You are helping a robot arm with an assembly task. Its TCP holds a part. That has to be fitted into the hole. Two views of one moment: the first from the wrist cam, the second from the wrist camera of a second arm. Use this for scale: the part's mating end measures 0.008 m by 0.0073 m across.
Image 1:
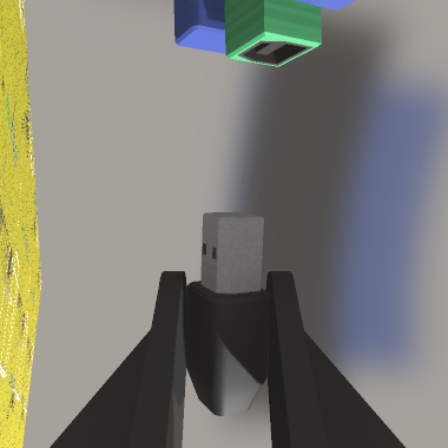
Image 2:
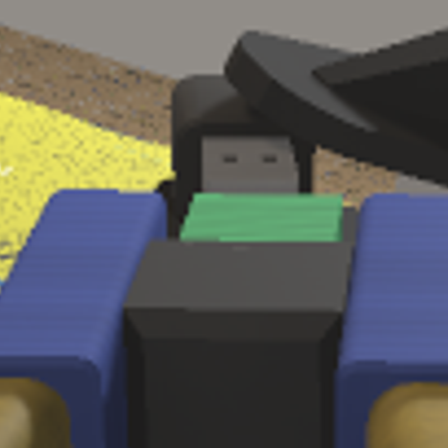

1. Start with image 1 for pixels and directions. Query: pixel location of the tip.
(231, 214)
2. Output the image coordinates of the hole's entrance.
(272, 52)
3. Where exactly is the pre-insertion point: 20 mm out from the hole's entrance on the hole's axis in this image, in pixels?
(274, 181)
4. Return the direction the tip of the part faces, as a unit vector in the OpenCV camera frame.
[0.04, -0.98, -0.17]
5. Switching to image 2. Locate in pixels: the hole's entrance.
(270, 257)
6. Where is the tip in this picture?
(253, 220)
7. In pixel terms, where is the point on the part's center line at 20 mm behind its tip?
(240, 147)
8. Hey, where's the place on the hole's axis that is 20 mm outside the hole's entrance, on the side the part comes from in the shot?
(290, 174)
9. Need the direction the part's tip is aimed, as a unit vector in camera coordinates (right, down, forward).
[0.15, 0.37, -0.92]
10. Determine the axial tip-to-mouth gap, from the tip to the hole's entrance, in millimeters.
25
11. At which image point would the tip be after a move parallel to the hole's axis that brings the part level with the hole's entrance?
(223, 329)
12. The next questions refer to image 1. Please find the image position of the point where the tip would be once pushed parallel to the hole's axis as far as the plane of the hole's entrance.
(227, 54)
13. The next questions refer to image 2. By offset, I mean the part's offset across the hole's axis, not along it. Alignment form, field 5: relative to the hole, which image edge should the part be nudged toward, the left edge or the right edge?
Right edge
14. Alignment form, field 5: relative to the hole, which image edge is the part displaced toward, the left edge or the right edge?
Left edge
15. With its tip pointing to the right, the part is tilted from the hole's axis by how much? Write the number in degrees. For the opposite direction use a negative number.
+9
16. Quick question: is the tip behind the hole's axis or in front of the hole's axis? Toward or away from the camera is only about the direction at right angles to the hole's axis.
behind
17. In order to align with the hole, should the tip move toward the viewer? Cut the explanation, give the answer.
yes
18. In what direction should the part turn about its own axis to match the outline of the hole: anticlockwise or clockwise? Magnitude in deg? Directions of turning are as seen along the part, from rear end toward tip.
2° clockwise
